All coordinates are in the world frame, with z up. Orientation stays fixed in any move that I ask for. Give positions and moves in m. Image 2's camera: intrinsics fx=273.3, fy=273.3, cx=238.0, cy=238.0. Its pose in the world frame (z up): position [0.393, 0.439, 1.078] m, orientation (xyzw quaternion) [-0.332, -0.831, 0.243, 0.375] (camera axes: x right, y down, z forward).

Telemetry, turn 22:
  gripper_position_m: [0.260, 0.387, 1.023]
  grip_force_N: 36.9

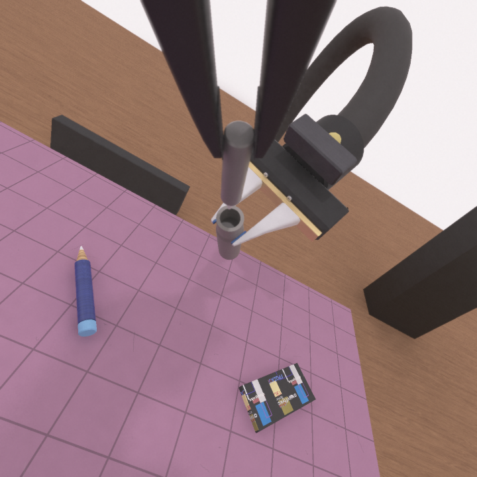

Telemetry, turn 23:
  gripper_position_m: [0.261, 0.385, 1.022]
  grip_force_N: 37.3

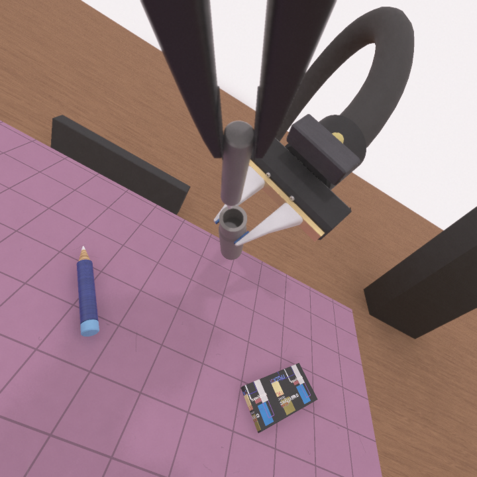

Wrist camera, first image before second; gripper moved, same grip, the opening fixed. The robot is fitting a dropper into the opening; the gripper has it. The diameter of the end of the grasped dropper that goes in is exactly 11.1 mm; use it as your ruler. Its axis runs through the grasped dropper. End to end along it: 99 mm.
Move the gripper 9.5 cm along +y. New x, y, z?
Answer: [0.261, 0.480, 1.022]

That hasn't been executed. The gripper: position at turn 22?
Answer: [0.260, 0.387, 1.023]
